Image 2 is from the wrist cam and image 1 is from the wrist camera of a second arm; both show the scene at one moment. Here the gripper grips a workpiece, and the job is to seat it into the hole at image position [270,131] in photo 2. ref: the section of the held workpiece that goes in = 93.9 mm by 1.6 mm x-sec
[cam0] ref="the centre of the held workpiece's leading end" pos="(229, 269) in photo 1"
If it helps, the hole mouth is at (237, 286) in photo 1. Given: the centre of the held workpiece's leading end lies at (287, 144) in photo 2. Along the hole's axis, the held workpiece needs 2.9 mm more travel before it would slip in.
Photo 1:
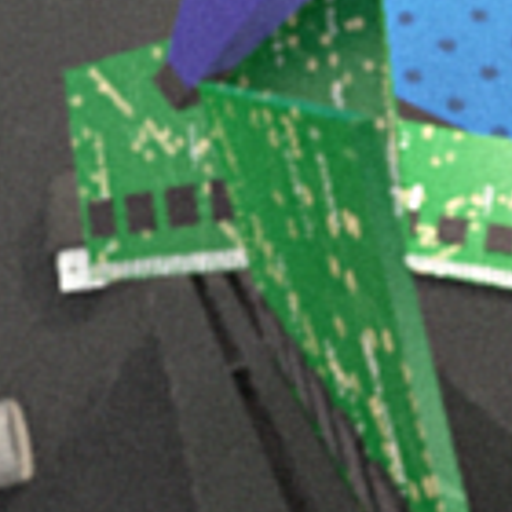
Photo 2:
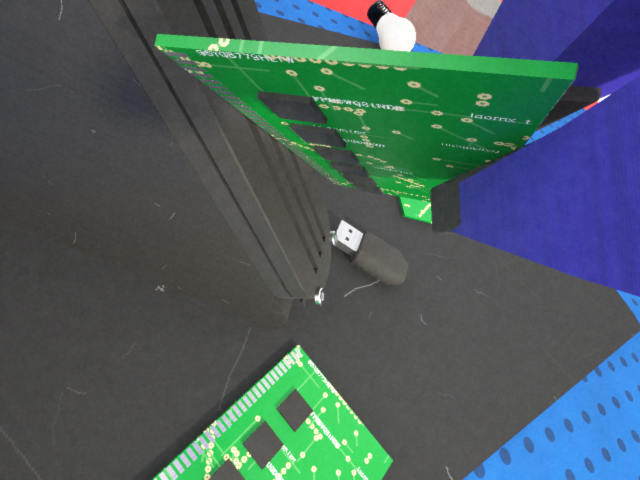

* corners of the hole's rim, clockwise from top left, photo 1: (207, 249), (218, 245), (283, 344), (266, 349)
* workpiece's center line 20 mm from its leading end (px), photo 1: (218, 174)
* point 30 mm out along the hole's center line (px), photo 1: (196, 145)
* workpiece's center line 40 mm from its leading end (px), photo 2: (451, 171)
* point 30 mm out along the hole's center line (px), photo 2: (393, 113)
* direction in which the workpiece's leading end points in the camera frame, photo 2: [-0.93, -0.22, 0.30]
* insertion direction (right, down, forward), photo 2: [-0.95, 0.03, 0.33]
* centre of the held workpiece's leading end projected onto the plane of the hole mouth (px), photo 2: (277, 146)
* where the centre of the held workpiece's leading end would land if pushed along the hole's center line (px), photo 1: (233, 282)
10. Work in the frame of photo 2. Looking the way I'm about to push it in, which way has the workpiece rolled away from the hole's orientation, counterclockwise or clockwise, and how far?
Counterclockwise, 39°.
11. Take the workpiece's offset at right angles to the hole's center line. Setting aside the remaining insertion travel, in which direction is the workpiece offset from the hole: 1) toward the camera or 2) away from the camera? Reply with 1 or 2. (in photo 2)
2
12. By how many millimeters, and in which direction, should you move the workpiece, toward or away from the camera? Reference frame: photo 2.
3 mm toward the camera
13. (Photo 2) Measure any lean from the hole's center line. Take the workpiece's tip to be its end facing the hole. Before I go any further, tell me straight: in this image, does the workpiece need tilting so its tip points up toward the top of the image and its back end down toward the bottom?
No
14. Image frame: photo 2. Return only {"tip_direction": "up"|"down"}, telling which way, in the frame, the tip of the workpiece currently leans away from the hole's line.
{"tip_direction": "up"}
